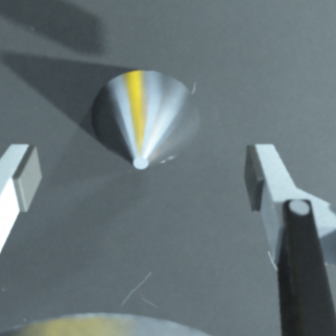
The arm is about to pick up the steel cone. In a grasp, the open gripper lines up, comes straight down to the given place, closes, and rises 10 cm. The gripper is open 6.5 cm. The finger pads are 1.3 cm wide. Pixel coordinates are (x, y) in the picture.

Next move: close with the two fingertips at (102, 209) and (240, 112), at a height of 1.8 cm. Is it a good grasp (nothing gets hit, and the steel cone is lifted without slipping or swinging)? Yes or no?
No
